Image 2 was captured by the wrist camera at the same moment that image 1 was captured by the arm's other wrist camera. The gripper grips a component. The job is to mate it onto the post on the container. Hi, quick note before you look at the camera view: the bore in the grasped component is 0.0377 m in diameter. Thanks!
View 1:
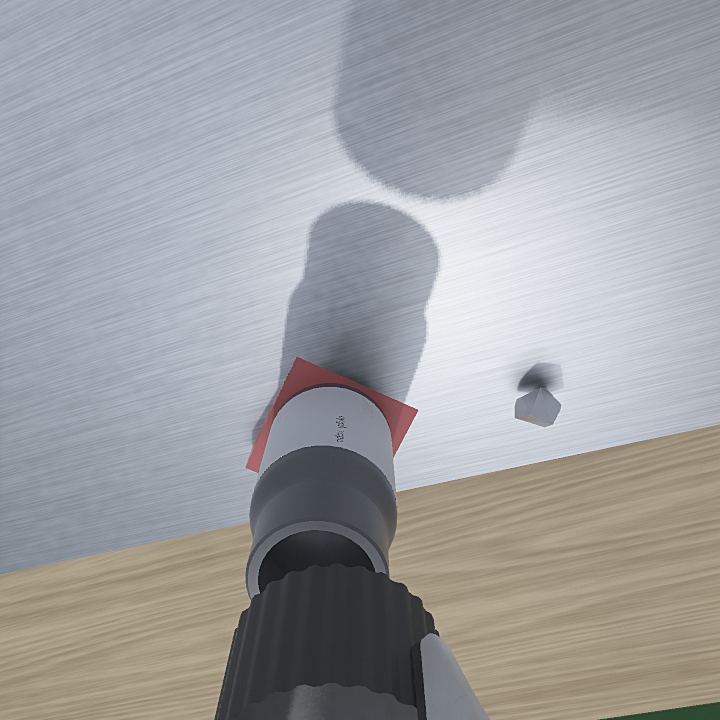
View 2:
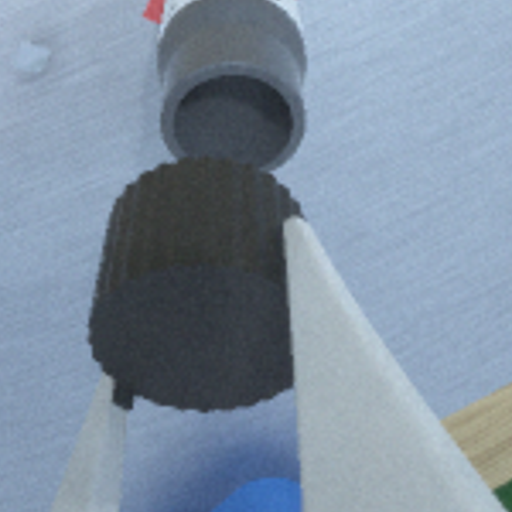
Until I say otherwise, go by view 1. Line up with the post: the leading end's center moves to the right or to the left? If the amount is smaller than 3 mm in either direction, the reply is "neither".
Left
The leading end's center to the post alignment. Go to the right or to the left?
Left
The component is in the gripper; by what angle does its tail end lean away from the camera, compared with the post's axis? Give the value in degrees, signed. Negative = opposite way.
1
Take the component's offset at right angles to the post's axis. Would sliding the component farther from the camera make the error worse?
No
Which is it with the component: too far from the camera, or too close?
Too close to the camera, 7 mm.
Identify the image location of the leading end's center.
(336, 651)
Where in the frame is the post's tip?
(317, 582)
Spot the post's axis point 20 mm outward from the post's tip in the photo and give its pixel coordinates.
(312, 635)
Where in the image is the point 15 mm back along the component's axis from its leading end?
(334, 708)
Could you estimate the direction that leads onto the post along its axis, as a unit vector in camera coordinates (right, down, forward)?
[0.00, -0.32, 0.95]
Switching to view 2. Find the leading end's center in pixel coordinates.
(207, 236)
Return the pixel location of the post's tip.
(233, 126)
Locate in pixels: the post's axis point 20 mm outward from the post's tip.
(234, 175)
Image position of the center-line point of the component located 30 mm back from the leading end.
(203, 339)
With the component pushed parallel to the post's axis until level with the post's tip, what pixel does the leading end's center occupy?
(209, 147)
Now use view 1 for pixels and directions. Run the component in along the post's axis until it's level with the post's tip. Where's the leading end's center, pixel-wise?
(341, 560)
